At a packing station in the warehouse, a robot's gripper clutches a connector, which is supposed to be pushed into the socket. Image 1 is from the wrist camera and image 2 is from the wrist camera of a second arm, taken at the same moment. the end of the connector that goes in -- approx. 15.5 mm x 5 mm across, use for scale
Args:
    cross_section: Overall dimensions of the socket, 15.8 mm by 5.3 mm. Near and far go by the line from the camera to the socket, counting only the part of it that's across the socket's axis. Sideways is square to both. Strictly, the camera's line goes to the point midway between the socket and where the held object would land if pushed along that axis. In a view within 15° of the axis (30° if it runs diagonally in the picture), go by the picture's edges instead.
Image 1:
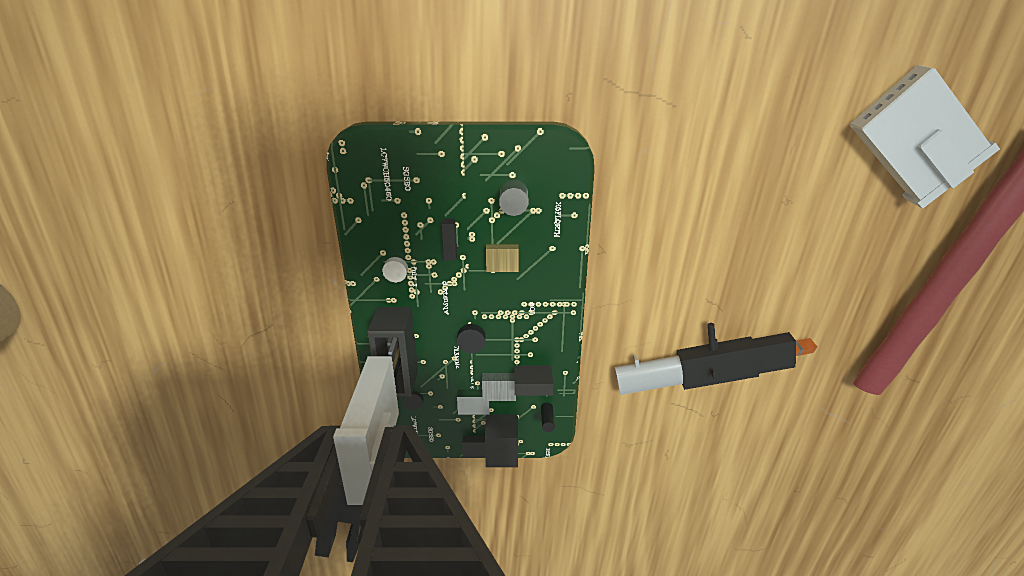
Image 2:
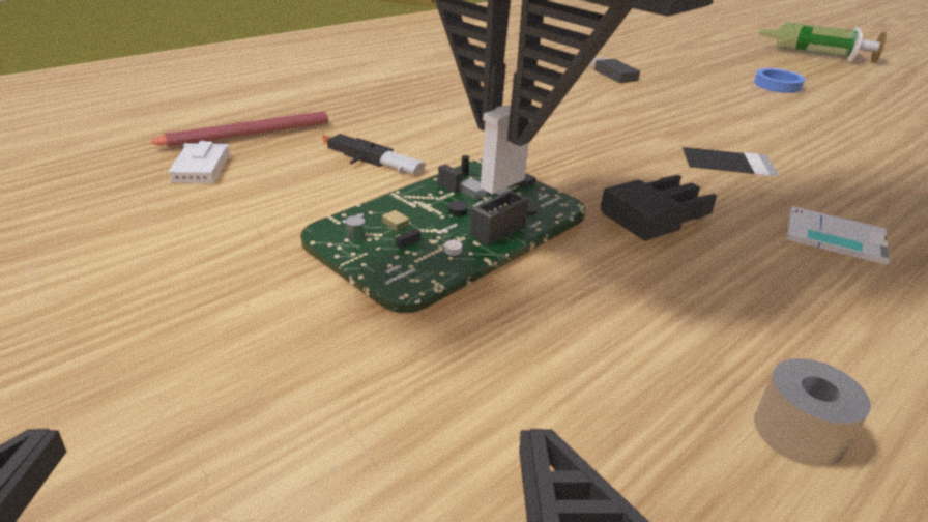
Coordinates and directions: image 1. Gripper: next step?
It's lined up and straight, so slide it straight in.
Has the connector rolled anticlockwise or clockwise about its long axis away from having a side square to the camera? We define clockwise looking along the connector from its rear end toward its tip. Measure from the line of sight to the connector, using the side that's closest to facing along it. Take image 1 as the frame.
Anticlockwise
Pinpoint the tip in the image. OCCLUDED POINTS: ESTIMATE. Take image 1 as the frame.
(384, 384)
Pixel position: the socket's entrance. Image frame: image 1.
(390, 366)
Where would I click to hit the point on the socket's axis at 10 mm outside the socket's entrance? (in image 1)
(380, 394)
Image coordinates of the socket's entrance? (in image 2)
(501, 202)
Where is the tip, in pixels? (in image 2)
(502, 184)
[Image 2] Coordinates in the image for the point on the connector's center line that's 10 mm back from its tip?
(505, 155)
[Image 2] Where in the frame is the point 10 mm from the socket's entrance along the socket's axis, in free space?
(503, 174)
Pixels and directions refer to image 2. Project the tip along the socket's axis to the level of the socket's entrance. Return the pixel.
(501, 202)
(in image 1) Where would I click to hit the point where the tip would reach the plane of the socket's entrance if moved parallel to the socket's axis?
(390, 366)
